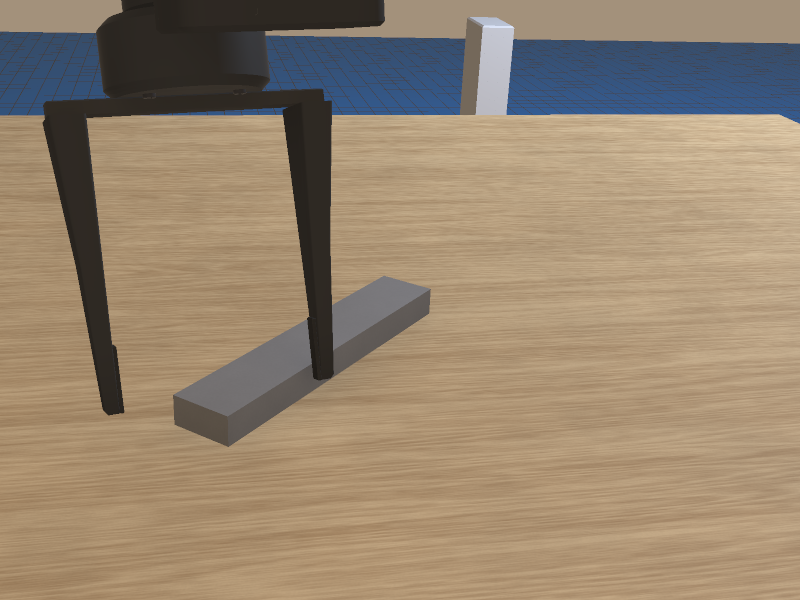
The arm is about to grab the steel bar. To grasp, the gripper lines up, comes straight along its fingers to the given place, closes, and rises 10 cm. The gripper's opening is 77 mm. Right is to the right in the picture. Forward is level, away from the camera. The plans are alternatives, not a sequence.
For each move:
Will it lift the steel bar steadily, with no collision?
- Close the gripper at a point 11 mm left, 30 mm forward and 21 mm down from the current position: No
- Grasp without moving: No
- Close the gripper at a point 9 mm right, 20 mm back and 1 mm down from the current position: No
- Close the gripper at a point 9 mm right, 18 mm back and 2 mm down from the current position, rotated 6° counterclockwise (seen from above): No
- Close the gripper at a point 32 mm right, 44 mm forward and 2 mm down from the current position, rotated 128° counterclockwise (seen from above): Yes
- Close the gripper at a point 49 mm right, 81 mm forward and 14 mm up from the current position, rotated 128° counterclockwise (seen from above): No
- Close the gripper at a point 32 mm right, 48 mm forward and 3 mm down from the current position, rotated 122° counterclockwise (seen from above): Yes
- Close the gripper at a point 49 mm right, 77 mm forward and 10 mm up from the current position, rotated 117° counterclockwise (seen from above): No
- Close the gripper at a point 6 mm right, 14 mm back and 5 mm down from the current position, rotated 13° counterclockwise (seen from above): No
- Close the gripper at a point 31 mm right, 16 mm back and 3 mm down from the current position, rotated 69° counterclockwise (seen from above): No
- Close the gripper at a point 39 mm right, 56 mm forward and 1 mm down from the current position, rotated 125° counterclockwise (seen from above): Yes
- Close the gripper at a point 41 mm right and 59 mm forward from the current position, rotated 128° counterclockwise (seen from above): Yes
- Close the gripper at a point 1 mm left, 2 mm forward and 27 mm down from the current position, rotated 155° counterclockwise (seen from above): No
